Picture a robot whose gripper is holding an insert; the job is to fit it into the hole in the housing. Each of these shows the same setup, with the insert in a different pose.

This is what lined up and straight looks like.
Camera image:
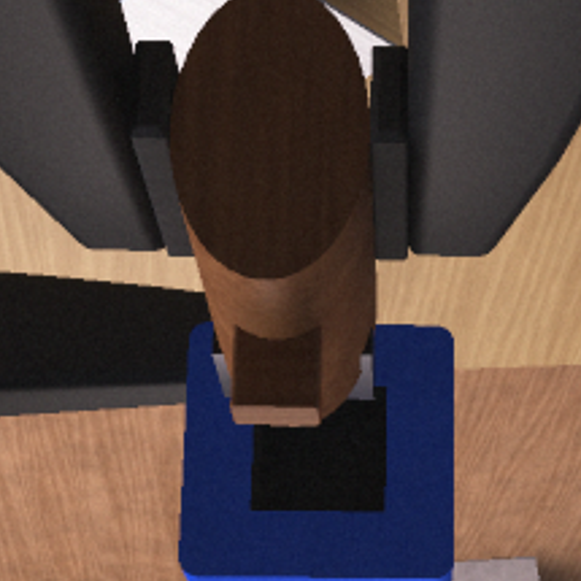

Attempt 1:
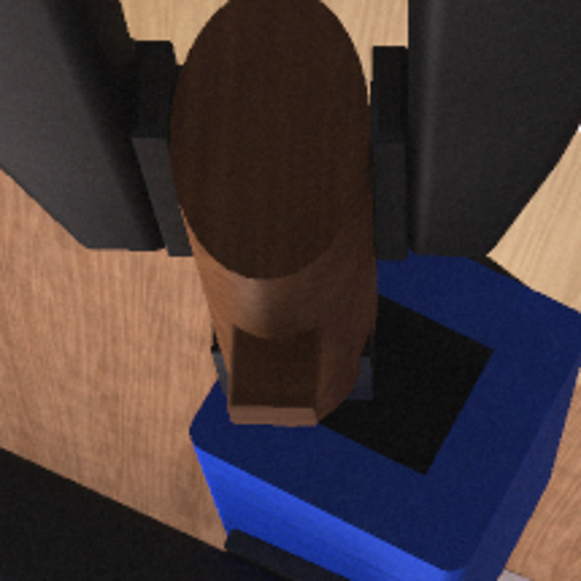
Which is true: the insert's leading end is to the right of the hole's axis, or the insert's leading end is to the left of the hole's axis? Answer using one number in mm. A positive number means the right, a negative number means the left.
-6.7

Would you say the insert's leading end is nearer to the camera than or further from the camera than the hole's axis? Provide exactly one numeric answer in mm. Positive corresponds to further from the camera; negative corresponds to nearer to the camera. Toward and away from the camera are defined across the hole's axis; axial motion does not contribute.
1.6

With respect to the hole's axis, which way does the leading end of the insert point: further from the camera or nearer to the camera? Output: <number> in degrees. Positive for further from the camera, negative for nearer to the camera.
0
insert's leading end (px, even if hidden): (304, 347)
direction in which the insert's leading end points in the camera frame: [-0.04, 0.26, 0.97]

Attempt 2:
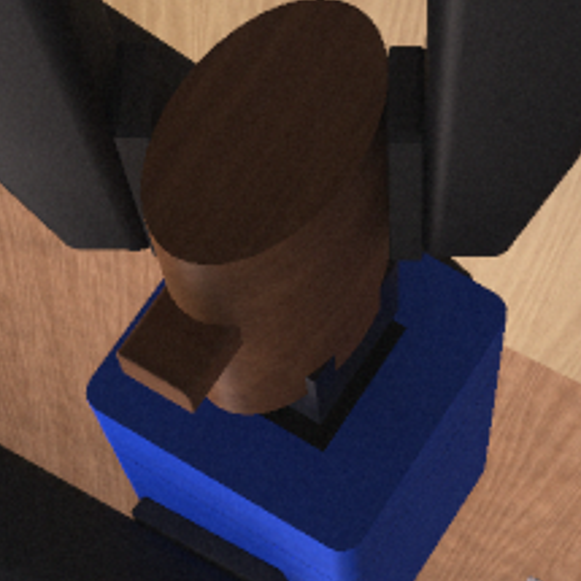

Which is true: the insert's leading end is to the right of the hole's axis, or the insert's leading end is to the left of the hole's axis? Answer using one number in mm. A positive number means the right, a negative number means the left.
0.2

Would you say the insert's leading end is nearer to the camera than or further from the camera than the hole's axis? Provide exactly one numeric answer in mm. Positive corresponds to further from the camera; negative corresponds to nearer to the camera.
0.2

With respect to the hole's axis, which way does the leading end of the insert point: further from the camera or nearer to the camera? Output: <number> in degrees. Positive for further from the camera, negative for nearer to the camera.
0
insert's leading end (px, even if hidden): (300, 347)
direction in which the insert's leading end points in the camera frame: [-0.04, 0.26, 0.97]

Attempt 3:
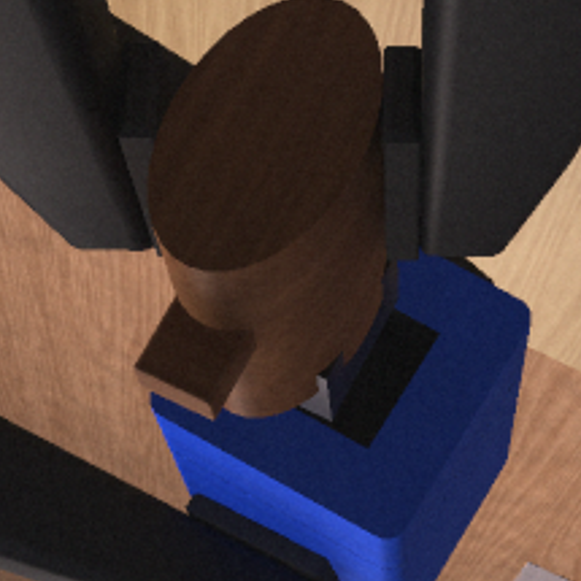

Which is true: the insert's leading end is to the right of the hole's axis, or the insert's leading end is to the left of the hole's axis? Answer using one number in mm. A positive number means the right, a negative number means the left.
-3.1

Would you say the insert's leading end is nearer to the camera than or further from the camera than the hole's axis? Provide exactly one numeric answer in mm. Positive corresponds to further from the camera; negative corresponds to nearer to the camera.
-3.4

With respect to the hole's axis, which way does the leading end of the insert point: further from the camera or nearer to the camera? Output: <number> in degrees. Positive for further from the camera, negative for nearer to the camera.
0
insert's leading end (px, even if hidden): (303, 346)
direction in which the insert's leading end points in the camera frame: [-0.03, 0.25, 0.97]

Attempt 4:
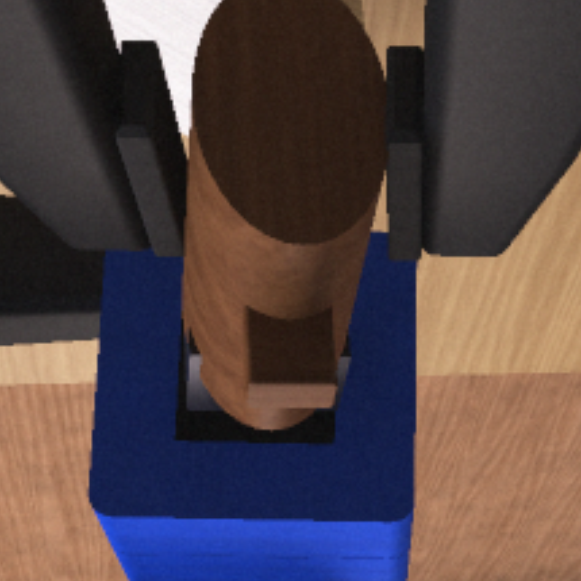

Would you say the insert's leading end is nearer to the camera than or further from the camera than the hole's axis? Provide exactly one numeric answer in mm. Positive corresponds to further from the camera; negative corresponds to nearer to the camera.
-0.3

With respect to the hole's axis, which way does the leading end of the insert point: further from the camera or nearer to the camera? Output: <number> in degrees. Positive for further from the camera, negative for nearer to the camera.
-4
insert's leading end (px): (256, 365)
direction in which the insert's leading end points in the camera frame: [-0.19, 0.36, 0.91]

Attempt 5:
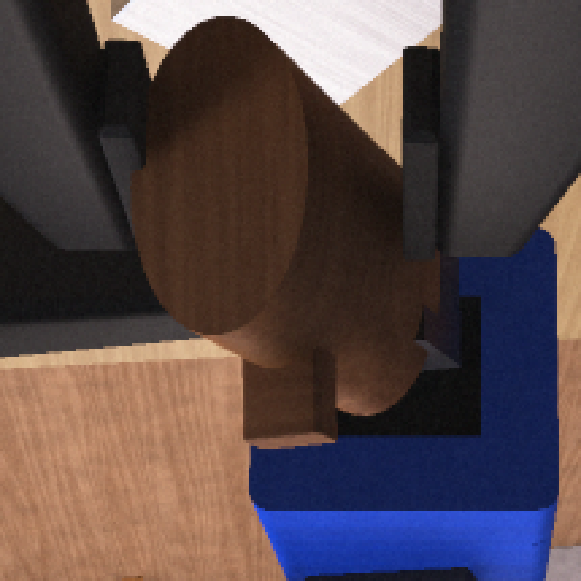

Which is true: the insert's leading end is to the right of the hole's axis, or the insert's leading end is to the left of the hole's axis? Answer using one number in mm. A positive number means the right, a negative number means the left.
0.5

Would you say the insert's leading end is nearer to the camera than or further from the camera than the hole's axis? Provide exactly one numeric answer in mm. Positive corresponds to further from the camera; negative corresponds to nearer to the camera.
1.8

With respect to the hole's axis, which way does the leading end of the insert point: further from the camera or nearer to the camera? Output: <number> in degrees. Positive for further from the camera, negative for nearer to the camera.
7
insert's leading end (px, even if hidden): (405, 314)
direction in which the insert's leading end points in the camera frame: [0.32, 0.09, 0.94]

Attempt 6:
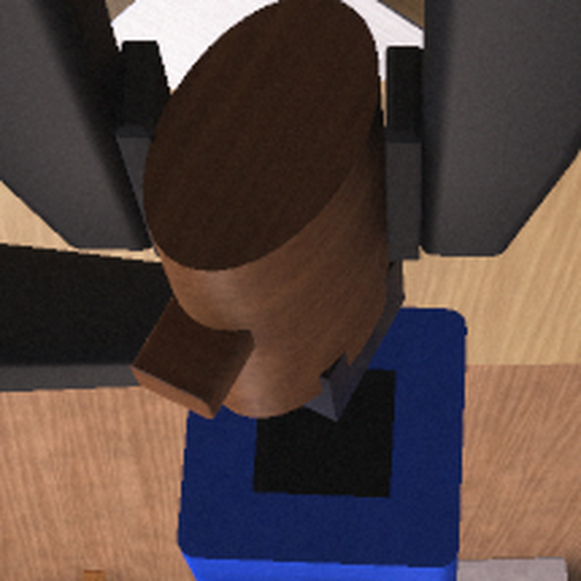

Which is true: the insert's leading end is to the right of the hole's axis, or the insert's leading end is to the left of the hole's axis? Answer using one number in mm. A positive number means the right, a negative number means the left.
0.0

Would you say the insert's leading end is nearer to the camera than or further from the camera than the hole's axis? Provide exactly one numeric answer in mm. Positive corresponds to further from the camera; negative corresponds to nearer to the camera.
-0.2

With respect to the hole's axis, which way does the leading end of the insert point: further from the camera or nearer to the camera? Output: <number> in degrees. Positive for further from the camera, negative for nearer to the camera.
0
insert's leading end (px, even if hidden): (310, 346)
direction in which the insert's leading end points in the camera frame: [-0.01, 0.25, 0.97]

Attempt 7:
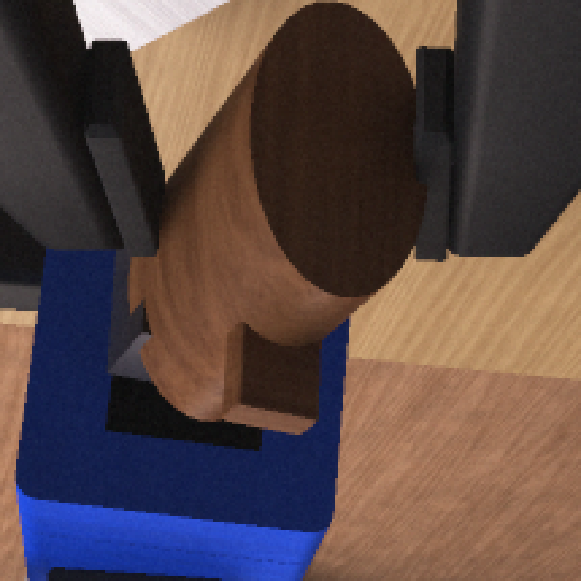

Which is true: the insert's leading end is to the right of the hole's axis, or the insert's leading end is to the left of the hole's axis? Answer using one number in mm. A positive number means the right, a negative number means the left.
-2.0

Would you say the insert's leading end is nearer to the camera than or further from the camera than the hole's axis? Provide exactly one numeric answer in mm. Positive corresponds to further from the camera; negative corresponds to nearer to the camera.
0.2
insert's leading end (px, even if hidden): (170, 334)
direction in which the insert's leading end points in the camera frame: [-0.49, 0.22, 0.84]
